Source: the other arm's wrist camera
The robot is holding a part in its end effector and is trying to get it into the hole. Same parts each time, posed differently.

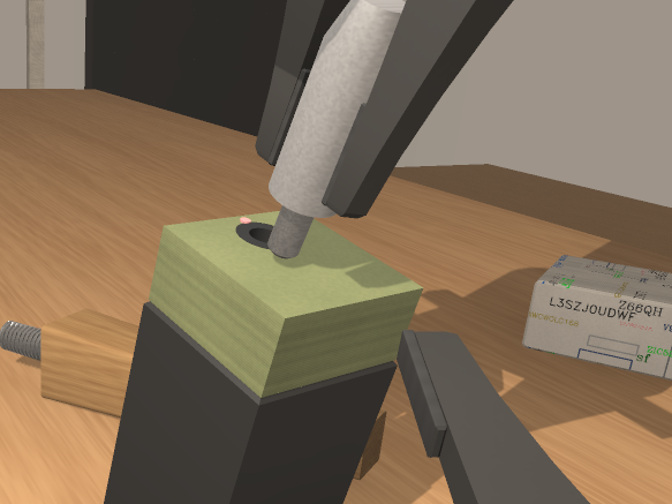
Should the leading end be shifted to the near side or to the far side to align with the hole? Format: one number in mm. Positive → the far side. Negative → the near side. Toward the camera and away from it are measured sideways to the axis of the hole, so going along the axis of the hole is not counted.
+10.0
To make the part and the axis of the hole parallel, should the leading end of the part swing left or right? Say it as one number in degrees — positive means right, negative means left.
+5
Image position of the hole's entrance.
[265, 235]
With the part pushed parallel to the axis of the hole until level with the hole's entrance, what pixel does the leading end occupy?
[278, 263]

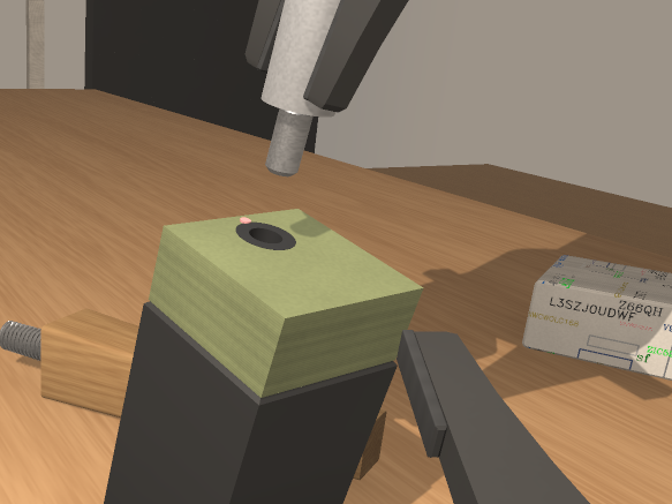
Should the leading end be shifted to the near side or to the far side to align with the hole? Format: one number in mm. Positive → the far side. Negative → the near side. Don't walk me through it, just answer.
+5.9
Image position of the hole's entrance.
[265, 235]
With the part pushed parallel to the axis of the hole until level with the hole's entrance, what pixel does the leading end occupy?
[259, 248]

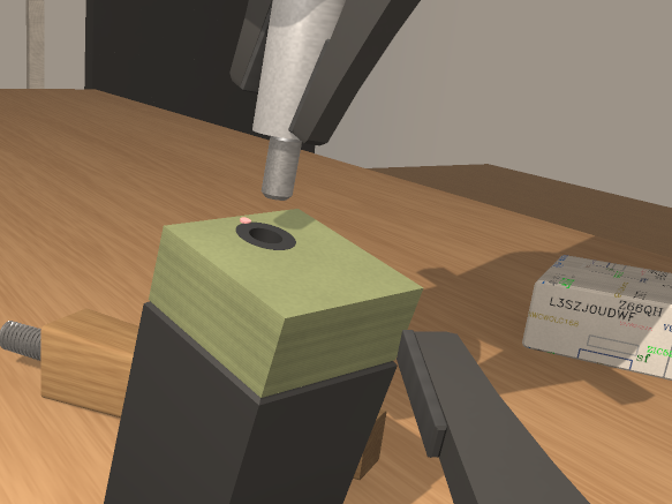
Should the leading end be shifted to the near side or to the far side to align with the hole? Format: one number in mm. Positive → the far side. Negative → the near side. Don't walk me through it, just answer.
-1.5
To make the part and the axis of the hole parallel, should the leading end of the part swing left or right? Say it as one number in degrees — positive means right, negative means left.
-5
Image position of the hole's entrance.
[265, 235]
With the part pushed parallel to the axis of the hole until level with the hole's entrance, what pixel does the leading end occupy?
[266, 232]
